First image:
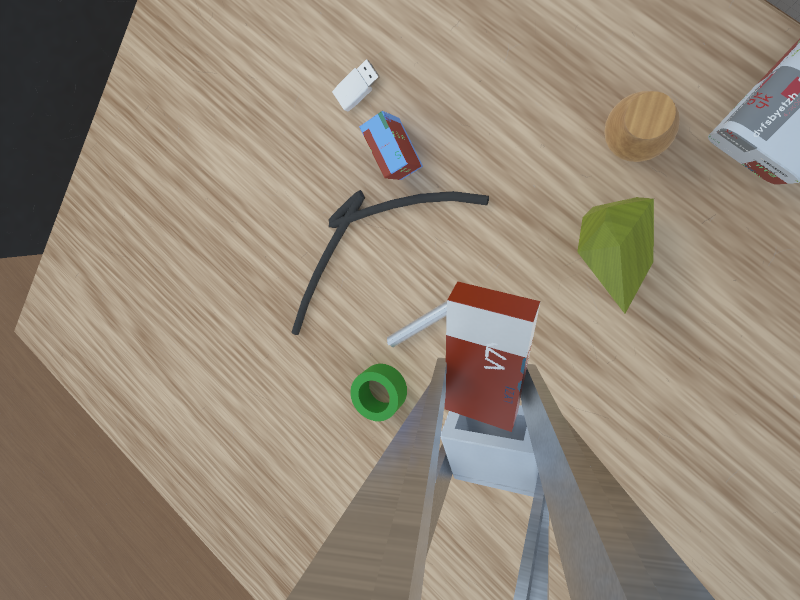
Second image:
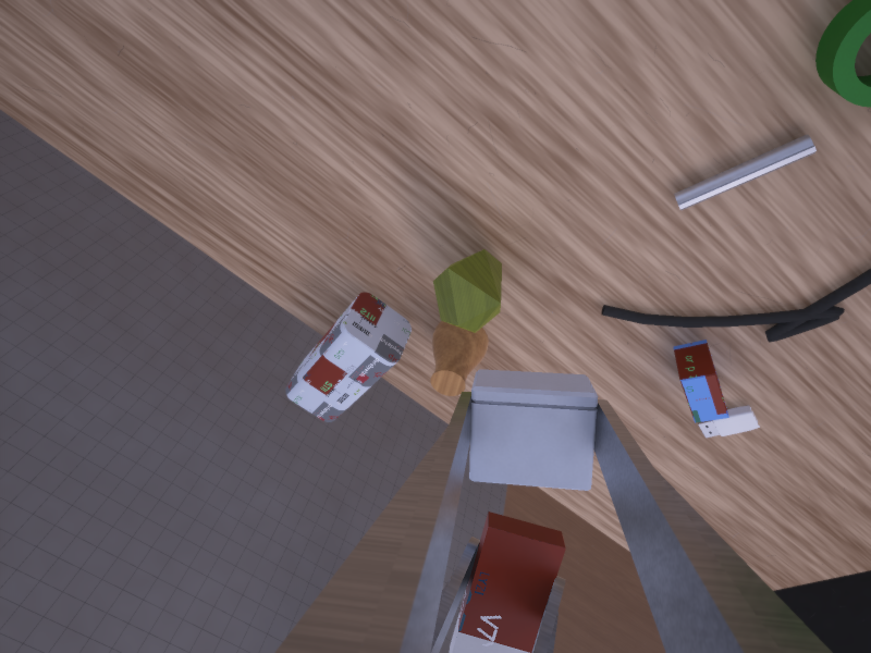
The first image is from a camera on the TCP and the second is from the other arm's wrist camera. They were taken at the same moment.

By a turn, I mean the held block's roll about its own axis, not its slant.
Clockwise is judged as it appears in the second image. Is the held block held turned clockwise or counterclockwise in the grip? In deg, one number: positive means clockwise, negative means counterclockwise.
-16

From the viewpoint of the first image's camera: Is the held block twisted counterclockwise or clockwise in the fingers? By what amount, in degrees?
16 deg clockwise

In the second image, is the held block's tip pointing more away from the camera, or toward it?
toward
